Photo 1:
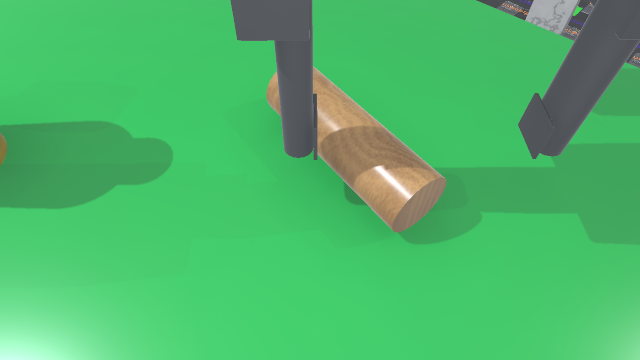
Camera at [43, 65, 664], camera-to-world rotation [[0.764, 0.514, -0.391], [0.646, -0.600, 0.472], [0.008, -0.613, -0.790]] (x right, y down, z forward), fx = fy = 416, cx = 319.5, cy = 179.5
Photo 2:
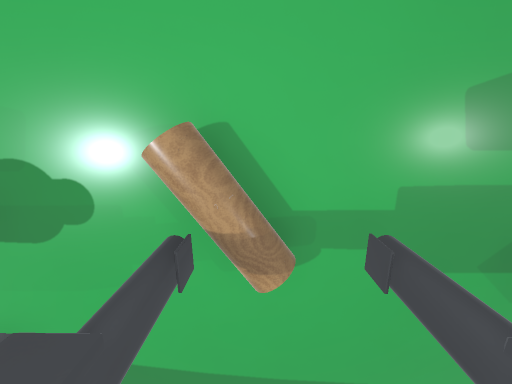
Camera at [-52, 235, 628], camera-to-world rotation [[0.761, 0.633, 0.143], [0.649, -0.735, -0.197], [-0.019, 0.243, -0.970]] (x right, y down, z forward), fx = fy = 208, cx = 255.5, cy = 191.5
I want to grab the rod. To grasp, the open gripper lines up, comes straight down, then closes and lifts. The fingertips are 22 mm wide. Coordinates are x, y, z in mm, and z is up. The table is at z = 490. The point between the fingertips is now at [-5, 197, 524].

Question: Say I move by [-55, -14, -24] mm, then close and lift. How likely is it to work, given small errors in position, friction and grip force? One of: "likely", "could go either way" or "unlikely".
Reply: likely

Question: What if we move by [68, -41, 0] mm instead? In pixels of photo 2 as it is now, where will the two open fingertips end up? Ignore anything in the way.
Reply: [240, 357] and [391, 359]

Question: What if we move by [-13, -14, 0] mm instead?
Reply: [159, 255] and [331, 255]
